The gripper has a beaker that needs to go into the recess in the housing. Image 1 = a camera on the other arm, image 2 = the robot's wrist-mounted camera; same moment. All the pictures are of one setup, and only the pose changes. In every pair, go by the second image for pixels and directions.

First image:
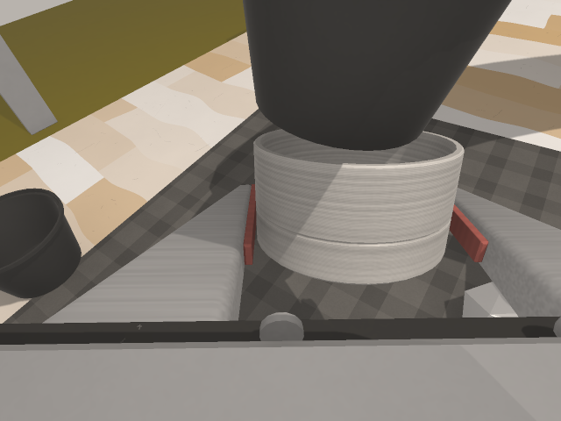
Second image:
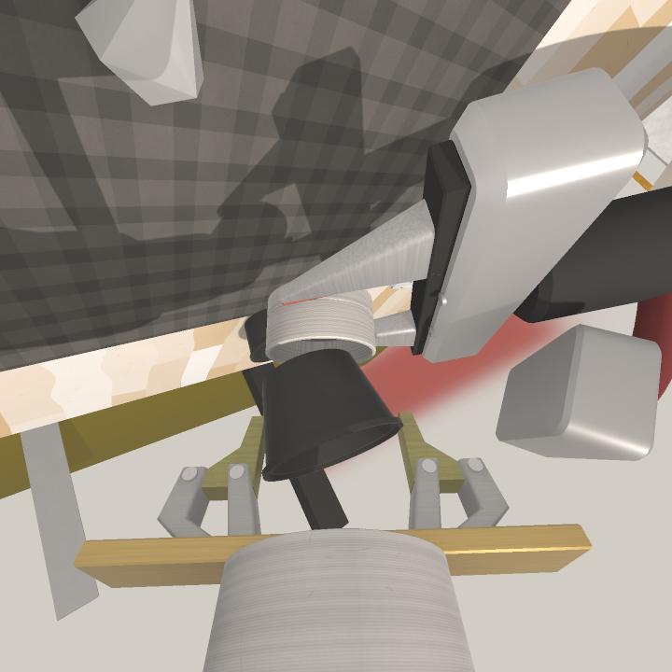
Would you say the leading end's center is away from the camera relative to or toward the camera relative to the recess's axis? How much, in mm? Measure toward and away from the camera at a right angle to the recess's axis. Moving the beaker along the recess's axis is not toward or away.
away, 4 mm
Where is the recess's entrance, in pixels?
[321, 355]
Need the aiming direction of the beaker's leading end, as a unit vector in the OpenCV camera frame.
[-0.34, -0.82, 0.47]

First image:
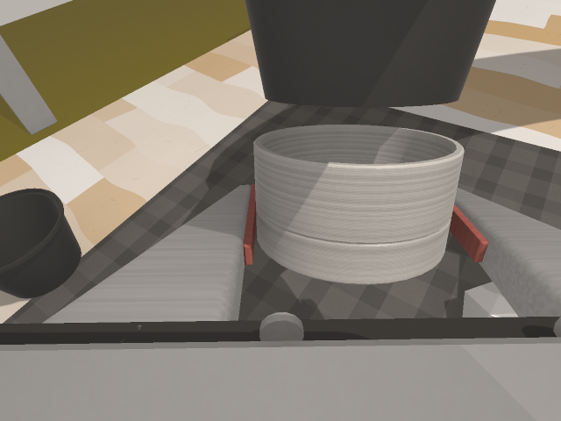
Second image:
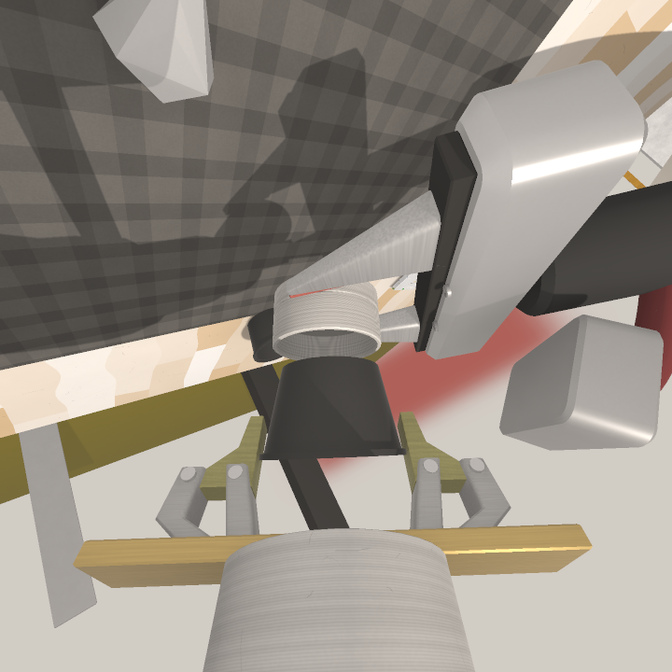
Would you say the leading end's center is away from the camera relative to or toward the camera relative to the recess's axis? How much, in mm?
0 mm
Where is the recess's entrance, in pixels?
[327, 348]
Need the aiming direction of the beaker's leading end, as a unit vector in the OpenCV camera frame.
[-0.04, -0.94, 0.35]
